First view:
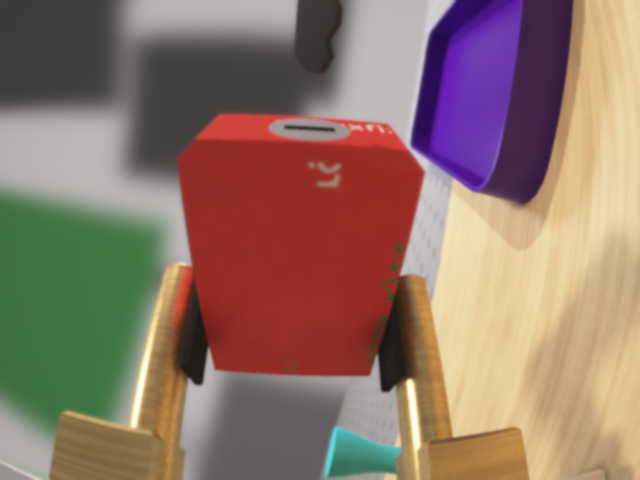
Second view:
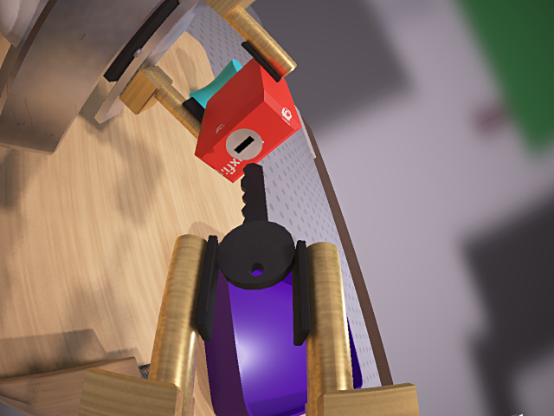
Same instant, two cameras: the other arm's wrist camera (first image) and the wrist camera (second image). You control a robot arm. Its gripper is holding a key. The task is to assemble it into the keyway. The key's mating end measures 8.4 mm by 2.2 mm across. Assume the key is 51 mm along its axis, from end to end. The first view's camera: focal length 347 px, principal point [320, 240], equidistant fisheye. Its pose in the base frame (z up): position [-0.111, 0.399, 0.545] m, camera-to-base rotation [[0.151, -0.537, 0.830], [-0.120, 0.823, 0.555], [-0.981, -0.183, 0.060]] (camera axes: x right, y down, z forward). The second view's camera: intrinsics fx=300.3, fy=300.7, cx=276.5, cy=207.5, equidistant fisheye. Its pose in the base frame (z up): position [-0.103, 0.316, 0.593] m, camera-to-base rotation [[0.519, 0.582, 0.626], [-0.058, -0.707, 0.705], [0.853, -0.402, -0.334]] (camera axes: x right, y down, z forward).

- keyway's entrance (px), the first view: [309, 128]
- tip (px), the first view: [315, 72]
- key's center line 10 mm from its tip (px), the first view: [319, 17]
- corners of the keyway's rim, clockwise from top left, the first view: [284, 125], [334, 128], [335, 132], [283, 129]
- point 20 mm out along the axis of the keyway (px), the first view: [318, 15]
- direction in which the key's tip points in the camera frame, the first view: [-0.07, 0.83, 0.55]
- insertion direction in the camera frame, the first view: [-0.07, 0.83, 0.55]
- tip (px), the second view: [251, 165]
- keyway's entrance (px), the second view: [244, 144]
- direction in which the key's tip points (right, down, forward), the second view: [-0.10, -0.69, 0.72]
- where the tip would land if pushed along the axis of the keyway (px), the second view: [250, 151]
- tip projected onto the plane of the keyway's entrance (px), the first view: [311, 123]

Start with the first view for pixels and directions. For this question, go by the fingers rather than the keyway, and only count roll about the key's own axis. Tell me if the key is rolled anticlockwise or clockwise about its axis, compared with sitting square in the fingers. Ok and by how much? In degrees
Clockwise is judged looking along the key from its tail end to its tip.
11.9° anticlockwise

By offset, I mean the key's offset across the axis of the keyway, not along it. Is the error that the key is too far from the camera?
Yes

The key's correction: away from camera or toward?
Toward the camera.

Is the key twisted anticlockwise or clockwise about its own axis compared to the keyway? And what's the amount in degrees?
34.7° clockwise

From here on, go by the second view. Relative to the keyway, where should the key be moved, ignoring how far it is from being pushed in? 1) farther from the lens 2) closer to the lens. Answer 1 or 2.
2
